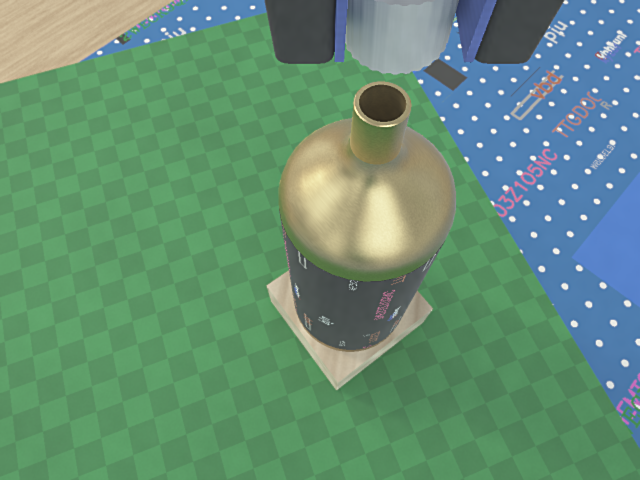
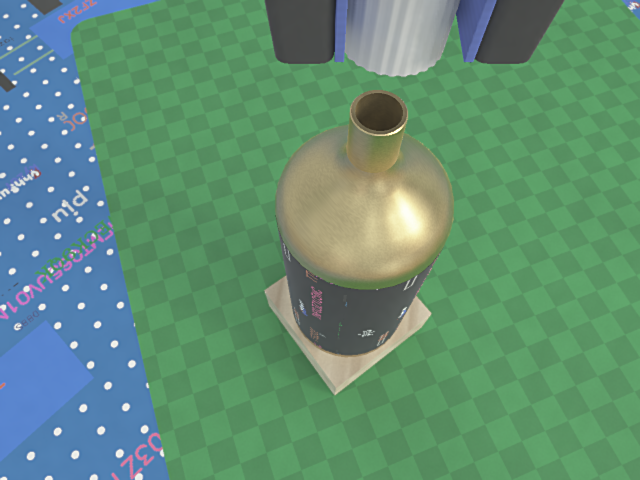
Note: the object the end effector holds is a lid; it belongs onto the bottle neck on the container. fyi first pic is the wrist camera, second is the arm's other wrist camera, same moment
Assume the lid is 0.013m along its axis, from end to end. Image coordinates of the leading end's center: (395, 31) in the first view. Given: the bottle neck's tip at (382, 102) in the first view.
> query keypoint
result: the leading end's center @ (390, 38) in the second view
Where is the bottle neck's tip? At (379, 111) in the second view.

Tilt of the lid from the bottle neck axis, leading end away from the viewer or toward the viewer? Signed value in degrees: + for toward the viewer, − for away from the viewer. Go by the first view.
-4.7
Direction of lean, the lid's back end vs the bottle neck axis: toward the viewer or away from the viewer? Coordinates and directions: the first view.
Toward
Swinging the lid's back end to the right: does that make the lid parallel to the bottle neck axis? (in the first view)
Yes
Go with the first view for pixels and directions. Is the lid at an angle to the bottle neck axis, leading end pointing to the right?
Yes
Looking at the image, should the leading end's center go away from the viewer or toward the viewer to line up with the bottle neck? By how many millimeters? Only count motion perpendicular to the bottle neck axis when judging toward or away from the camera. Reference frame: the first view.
0.2 mm away
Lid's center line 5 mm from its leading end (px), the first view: (398, 5)
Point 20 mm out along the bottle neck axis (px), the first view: (398, 10)
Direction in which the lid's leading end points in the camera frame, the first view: [0.05, 0.35, 0.94]
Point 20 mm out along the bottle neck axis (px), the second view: (394, 20)
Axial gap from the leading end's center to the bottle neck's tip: 16.5 mm
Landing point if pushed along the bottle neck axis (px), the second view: (378, 110)
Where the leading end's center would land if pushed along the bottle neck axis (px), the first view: (382, 103)
